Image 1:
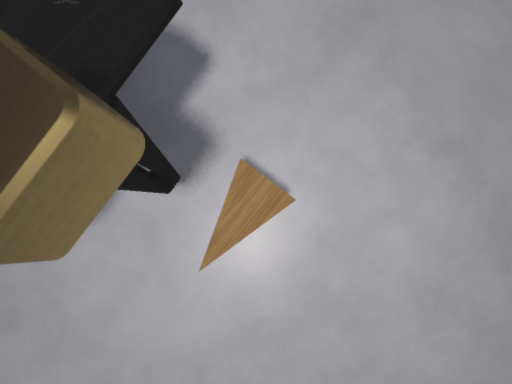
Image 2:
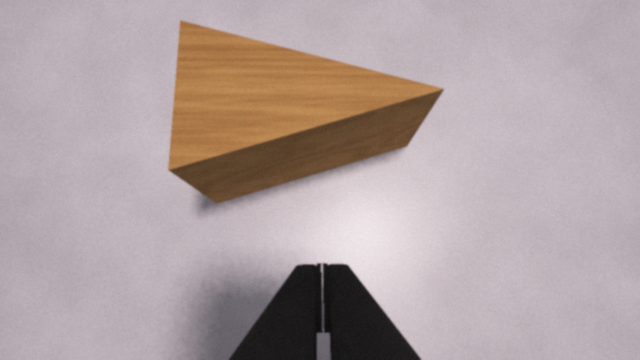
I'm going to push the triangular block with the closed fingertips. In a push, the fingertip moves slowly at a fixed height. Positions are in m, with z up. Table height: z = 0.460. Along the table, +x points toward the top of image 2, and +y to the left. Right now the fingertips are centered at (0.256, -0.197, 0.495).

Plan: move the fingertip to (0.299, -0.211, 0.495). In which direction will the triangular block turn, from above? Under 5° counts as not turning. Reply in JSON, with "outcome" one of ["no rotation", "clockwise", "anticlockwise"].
{"outcome": "anticlockwise"}
